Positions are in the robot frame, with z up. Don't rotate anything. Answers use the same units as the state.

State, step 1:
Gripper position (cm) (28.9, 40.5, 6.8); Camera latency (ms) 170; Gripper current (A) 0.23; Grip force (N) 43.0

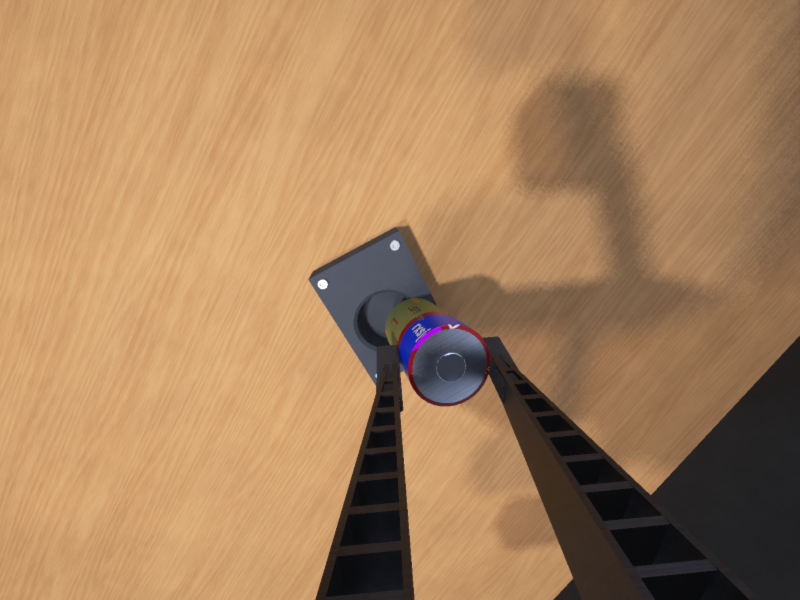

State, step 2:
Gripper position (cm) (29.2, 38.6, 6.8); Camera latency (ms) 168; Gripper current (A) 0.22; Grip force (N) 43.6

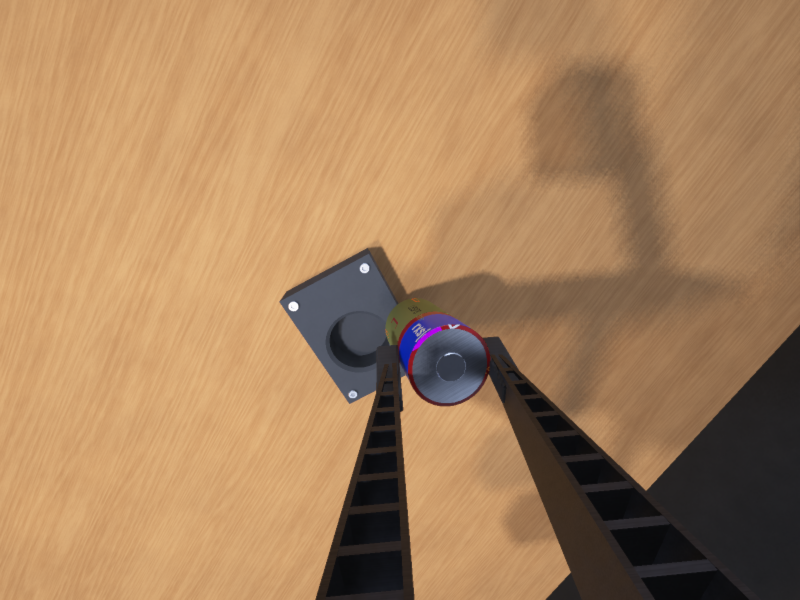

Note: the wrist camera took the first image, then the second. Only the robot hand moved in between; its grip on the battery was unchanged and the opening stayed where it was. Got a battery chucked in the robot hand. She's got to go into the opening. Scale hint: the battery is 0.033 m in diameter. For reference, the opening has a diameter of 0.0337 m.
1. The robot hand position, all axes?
(29.2, 38.6, 6.8)
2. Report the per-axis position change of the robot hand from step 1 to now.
(0.3, -1.9, 0.0)
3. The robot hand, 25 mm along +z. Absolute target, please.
(29.2, 38.6, 9.3)
